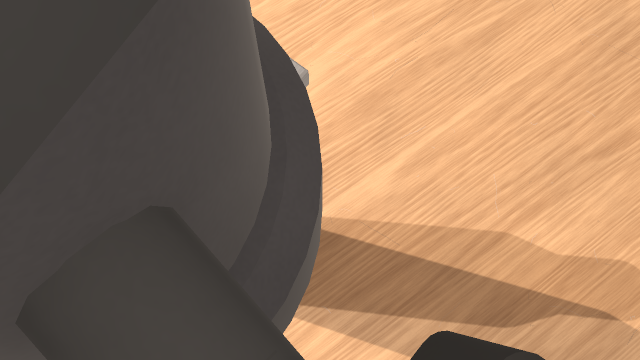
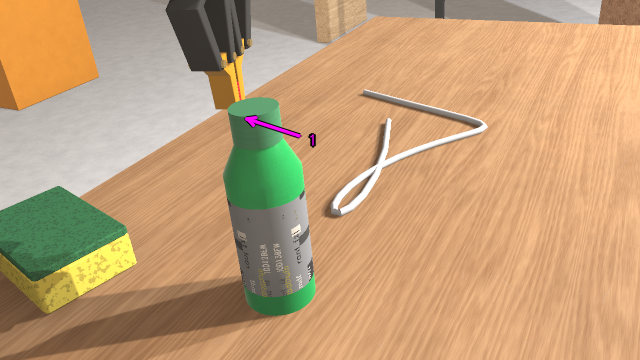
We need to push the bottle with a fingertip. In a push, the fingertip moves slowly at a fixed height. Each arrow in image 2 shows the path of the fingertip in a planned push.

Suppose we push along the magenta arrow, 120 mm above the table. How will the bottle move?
It starts to tip over.
